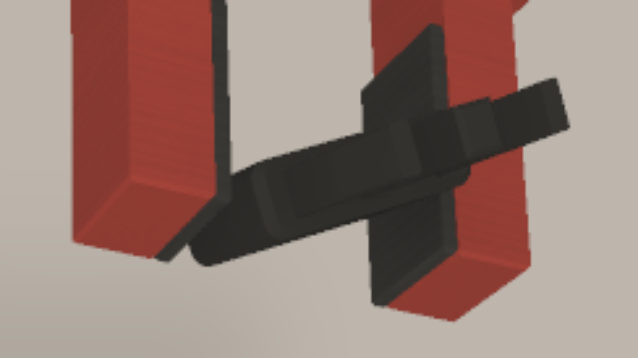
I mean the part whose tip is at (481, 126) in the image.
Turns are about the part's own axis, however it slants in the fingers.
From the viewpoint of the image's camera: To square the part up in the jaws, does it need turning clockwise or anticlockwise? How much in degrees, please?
26 degrees clockwise
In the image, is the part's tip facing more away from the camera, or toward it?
Toward
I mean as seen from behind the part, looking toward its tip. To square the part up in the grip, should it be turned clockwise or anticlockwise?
Anticlockwise
